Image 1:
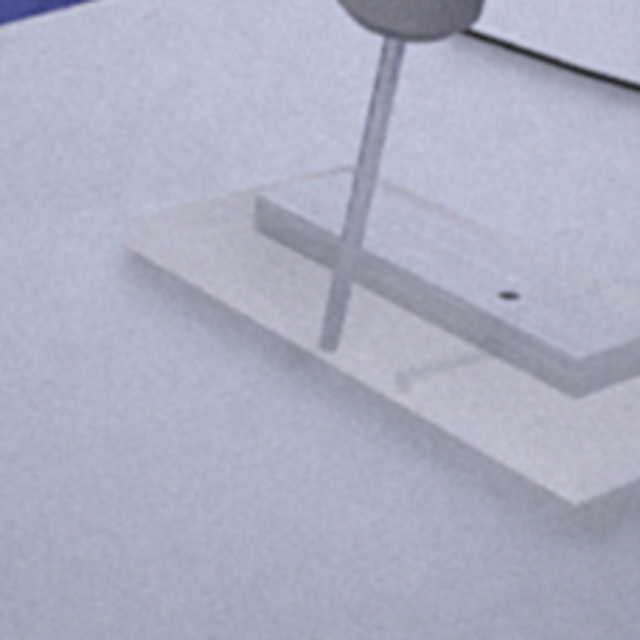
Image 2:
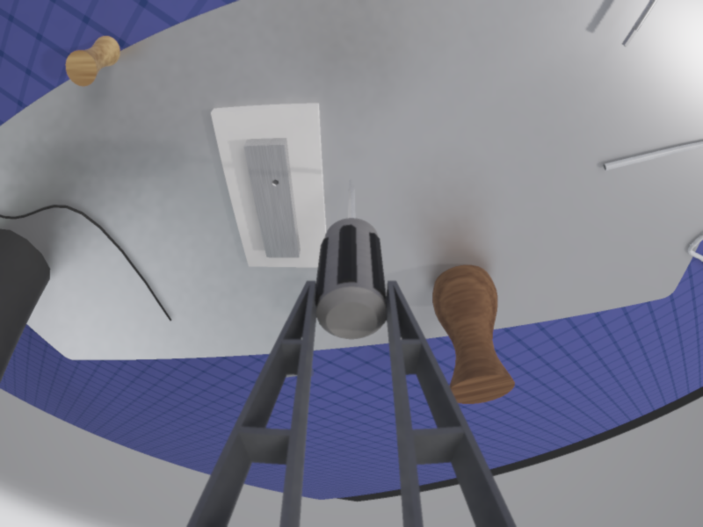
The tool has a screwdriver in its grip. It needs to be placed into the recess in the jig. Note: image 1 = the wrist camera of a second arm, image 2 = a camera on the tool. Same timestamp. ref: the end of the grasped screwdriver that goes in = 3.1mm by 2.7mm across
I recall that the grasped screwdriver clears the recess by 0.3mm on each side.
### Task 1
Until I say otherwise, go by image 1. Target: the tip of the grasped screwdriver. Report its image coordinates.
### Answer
(328, 347)
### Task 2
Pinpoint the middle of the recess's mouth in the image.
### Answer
(509, 295)
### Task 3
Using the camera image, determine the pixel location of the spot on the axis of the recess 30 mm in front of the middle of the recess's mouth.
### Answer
(526, 118)
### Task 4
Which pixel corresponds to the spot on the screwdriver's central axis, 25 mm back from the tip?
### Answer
(359, 206)
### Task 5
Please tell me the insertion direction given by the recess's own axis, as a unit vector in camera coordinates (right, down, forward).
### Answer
[-0.07, 0.92, 0.39]
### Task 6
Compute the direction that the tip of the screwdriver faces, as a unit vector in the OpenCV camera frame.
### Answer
[-0.20, 0.82, 0.54]
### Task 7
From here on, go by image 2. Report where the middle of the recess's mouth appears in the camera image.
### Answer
(275, 182)
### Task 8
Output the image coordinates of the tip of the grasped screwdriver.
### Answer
(351, 181)
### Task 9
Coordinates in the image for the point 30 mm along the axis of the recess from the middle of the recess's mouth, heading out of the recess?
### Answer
(264, 220)
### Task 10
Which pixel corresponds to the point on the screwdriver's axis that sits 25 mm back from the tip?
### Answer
(351, 203)
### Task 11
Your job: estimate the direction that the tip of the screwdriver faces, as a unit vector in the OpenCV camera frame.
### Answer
[0.00, -0.57, 0.82]
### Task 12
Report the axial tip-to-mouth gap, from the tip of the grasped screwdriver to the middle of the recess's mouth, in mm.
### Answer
2.2
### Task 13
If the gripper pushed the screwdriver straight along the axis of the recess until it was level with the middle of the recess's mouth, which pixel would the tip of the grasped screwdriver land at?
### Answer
(351, 179)
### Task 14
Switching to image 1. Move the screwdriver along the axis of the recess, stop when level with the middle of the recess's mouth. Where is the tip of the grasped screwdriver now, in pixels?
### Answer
(327, 361)
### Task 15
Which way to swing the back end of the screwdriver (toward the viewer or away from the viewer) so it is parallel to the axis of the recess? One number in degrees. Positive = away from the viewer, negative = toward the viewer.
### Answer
10.0
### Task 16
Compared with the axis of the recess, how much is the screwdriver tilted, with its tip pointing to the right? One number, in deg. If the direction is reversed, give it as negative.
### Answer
-7.8
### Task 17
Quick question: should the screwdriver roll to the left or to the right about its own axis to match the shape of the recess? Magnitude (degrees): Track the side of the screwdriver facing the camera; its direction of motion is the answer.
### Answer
Can't tell exactly from this view: probably between 25.0° left and 22.0° right. A closer look or another angle would help.
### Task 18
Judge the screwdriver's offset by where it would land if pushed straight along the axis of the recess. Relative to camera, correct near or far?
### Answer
Far
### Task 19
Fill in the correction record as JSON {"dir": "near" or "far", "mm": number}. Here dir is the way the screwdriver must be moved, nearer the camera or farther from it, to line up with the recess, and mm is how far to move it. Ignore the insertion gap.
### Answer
{"dir": "far", "mm": 28.9}
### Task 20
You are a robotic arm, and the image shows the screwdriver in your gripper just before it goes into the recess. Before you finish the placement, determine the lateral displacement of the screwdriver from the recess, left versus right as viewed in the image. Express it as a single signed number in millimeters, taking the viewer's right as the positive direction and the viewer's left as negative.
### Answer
-27.1 mm
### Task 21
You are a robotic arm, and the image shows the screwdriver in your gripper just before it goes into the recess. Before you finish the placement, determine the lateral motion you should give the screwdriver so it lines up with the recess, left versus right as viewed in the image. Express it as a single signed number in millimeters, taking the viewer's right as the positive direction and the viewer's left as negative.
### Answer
+27.1 mm
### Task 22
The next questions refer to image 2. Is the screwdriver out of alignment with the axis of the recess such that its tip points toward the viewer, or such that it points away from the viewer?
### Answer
Away
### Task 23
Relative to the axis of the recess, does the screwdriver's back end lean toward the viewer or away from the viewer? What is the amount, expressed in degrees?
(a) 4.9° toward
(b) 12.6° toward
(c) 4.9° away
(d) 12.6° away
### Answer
b
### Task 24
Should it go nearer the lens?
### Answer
No
